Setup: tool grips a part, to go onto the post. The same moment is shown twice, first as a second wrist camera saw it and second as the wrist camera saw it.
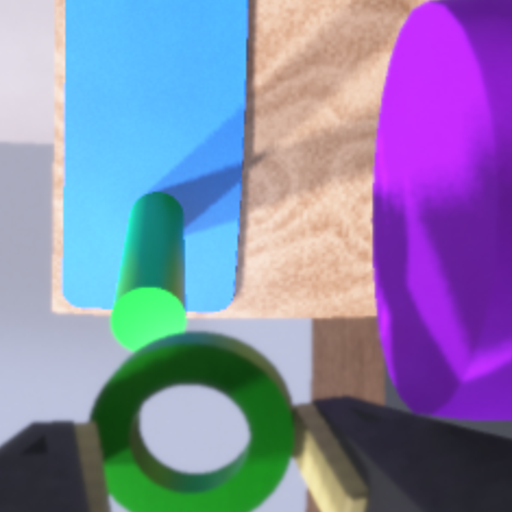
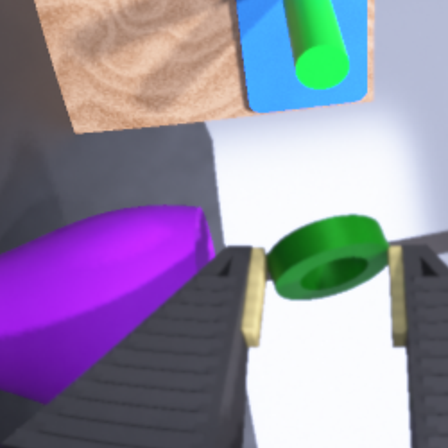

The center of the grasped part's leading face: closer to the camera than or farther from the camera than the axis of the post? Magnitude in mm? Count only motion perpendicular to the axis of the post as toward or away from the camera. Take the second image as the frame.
Farther, 7 mm
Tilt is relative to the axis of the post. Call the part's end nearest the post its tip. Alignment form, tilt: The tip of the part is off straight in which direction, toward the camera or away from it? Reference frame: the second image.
The tip is off straight by 14.1° toward the camera.
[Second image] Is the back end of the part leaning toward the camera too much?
No
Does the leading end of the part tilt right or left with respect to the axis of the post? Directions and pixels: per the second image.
Left
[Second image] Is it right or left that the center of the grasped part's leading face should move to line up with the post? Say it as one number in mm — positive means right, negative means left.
8
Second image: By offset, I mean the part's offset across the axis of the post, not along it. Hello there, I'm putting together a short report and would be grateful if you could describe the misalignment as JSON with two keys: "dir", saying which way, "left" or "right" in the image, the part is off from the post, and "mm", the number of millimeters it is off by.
{"dir": "left", "mm": 8}
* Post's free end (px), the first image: (148, 321)
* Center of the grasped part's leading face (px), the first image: (195, 422)
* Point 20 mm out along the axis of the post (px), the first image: (142, 378)
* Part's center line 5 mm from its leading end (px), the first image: (190, 436)
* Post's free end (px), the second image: (322, 68)
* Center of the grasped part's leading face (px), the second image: (323, 244)
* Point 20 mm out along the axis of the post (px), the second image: (337, 125)
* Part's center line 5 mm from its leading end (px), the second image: (332, 267)
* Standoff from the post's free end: 44 mm
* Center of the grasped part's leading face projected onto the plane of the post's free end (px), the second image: (295, 98)
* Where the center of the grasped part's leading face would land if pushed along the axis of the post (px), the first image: (192, 279)
